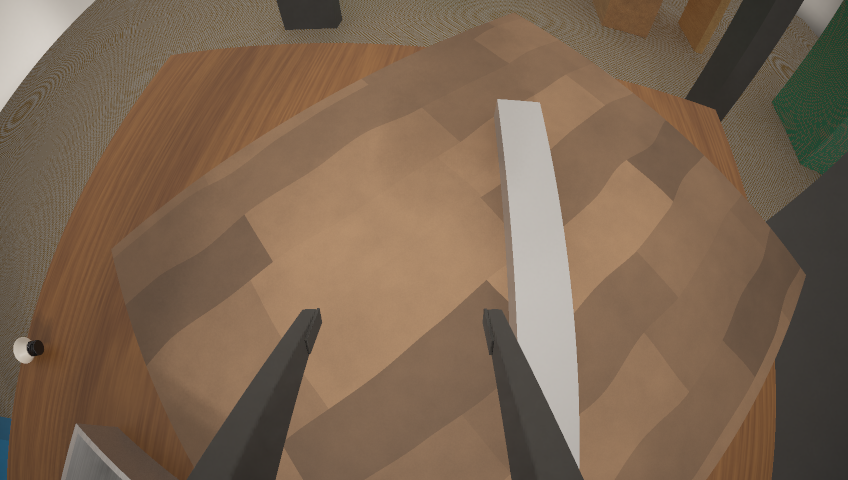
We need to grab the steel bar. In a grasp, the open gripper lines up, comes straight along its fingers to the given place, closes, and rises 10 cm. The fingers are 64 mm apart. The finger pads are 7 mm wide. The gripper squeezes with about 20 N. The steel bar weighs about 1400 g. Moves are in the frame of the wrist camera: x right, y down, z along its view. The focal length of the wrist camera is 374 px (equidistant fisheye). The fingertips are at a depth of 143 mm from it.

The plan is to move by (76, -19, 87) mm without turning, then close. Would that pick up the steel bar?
Yes

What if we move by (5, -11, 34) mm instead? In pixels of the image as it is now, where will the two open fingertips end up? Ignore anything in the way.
(349, 280) and (483, 279)

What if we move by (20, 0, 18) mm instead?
(375, 308) and (519, 306)

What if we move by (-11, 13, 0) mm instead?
(298, 345) and (455, 348)
